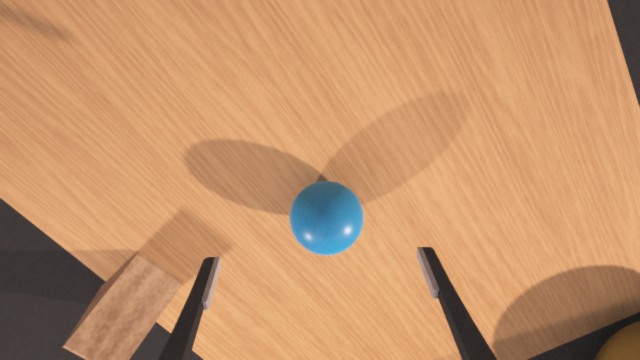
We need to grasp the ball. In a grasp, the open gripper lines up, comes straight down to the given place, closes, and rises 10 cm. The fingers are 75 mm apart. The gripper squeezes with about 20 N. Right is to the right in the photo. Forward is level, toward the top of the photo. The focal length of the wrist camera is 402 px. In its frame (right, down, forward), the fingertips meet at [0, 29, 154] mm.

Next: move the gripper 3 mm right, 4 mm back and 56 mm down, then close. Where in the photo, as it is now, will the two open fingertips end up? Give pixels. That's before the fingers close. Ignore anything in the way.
[247, 195] and [394, 188]

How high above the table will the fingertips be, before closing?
27 mm

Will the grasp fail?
Yes.
